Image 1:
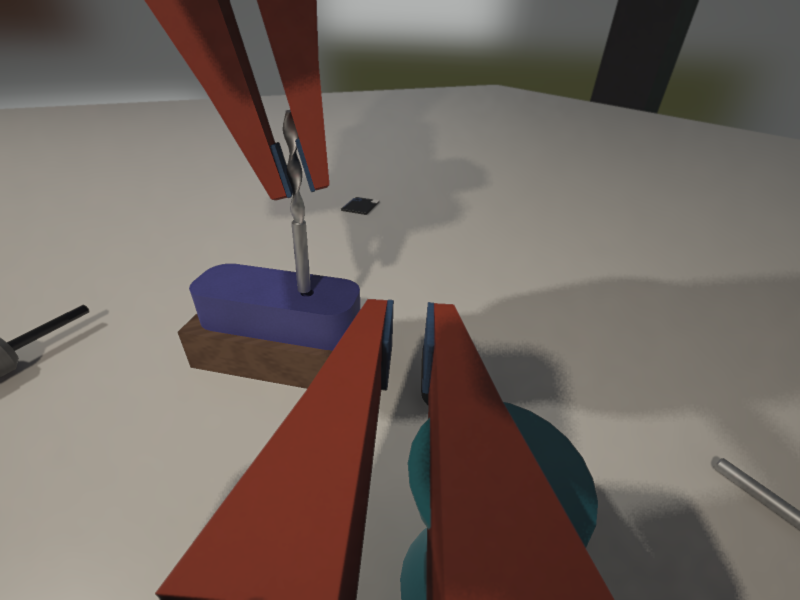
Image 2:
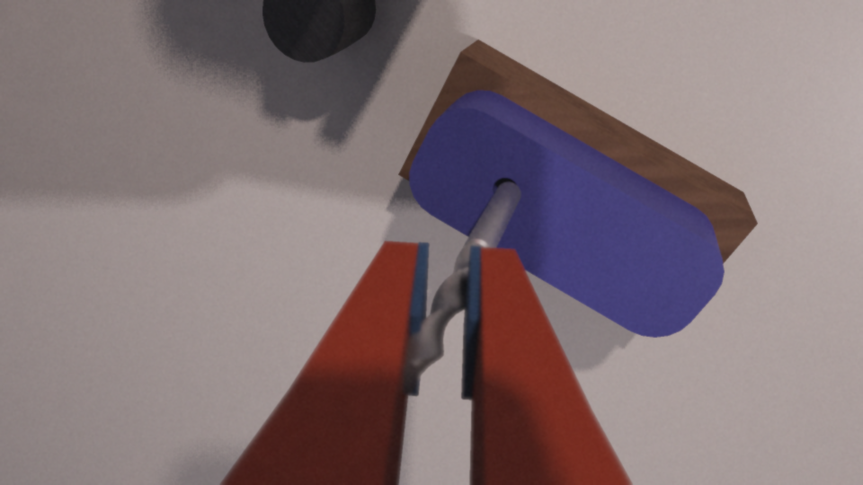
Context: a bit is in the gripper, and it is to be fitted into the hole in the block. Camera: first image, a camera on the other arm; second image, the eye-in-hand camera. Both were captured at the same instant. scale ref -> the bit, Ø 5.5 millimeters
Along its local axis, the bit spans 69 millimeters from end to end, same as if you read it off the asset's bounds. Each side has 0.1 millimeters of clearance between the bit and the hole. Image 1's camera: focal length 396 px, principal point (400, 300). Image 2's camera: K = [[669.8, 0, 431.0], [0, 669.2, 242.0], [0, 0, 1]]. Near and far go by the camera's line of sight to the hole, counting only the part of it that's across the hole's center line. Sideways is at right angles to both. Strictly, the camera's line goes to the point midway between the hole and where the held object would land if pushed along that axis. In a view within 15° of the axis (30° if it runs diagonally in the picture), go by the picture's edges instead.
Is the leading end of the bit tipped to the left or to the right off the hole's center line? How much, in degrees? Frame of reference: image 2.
right, 1 degree

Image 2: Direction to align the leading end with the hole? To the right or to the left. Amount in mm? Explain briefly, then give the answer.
Leading end at (509, 192), hole at (505, 189)
Gap along the axis ≈ 1.2 mm
Pushed straight in, it lands at (510, 190)
Its miss has a component of 4.8 px to the right
Scale that way ≈ 4.5 px/mm
Offset = 4.8 / 4.5 = 1.1 mm
So: left, 1.1 mm

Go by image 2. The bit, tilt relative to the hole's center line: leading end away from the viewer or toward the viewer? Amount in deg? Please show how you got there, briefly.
If it were straight, the bit would be seen about 22° from end-on
It's seen about 24° from end-on
Its rear end leans 24 - 22 = 2° away from the viewer, so its leading end points toward the viewer
So: toward, 2 degrees

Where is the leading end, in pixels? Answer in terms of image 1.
(304, 290)

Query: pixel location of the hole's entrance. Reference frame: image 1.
(307, 292)

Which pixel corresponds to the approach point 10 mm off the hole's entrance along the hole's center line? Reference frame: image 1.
(304, 272)

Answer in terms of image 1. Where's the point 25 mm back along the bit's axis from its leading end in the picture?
(299, 236)

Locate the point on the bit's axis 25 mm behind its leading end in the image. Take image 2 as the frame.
(483, 239)

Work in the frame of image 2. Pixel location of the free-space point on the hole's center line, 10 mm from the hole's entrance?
(497, 205)

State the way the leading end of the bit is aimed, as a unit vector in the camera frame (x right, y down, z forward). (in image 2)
[0.29, -0.42, 0.86]

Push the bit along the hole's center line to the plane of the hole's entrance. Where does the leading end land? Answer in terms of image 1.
(304, 292)
